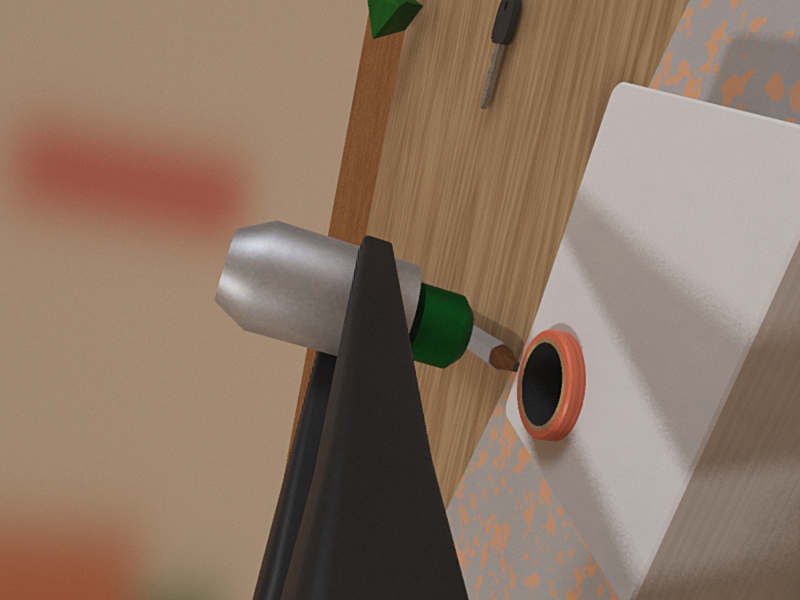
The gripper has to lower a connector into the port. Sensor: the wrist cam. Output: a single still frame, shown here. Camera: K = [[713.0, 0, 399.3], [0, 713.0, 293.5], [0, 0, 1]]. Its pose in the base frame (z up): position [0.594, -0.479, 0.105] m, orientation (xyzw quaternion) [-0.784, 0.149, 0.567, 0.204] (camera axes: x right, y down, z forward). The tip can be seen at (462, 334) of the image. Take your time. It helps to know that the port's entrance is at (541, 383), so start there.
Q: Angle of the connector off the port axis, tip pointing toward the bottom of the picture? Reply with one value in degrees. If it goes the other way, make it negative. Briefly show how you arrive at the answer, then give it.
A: Tip at (462, 334)
50 mm back along its center line: (228, 265)
If it were straight, that would be at (221, 299)
The difference has a component of 35.3 px toward the top of the picture
At about 5.16 px/mm, that's 35.3 / 5.16 = 6.8 mm
Its tail end leans asin(6.8 / 50) = 8° that way, so its tip points toward the bottom of the picture
Answer: 8

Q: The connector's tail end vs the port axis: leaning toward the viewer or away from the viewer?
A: away

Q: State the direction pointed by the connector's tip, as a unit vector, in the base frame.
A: [-0.02, -0.14, -0.99]

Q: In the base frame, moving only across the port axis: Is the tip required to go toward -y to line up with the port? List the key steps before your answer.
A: Move toward the bottom of the picture ≈ 7.7 mm, along [-0.44, -0.90, 0.00]
Move away from the viewer ≈ -12.8 mm, along [-0.90, 0.44, 0.00]
y: 7.7 × -0.9 + -12.8 × 0.44 = -12.6 mm
Answer: yes

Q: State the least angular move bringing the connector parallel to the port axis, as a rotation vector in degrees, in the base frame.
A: [8, -1, 0]

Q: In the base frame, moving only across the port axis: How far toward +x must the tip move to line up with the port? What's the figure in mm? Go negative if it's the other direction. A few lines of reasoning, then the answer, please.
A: Move toward the bottom of the picture ≈ 7.7 mm, along [-0.44, -0.90, 0.00]
Move away from the viewer ≈ -12.8 mm, along [-0.90, 0.44, 0.00]
x: 7.7 × -0.44 + -12.8 × -0.9 = 8.1 mm
Answer: 8.1

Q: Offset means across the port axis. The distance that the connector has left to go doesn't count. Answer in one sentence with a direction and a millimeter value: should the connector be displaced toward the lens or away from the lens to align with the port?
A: It should be displaced 12.8 mm toward the lens.
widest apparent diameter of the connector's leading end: 53 px
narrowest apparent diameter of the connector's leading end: 17 px
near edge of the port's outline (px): (562, 387)
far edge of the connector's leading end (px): (454, 334)
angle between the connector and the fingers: 90°
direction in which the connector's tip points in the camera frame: [0.93, 0.28, 0.22]
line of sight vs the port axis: 62°
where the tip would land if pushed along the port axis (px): (517, 342)
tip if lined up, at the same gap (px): (481, 376)
